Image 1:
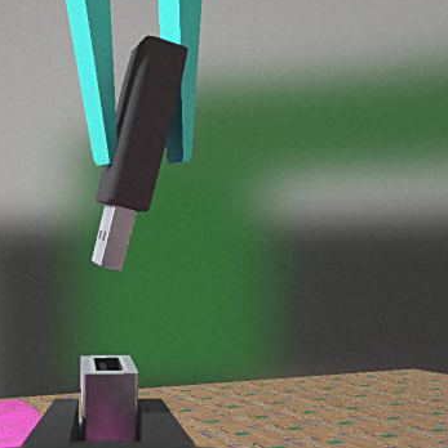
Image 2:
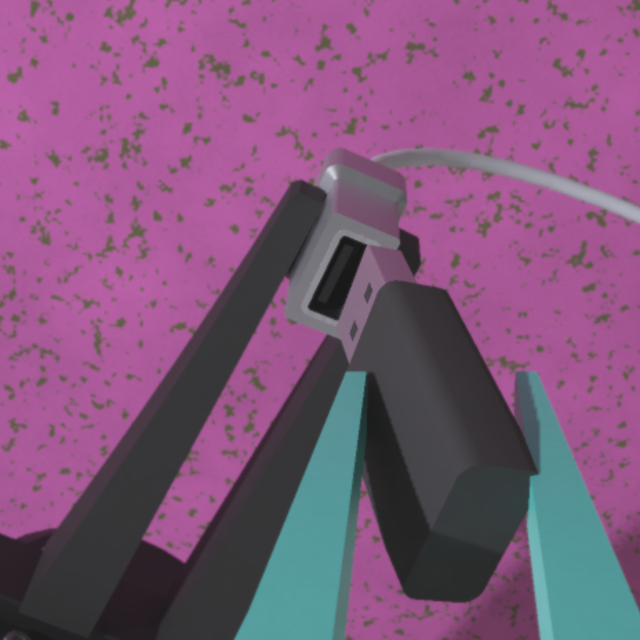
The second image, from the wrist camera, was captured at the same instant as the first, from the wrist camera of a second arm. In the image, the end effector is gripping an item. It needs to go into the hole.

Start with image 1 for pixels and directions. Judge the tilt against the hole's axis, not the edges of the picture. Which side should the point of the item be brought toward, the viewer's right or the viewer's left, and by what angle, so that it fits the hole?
The viewer's right, 14°
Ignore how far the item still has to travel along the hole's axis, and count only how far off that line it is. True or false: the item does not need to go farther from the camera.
True
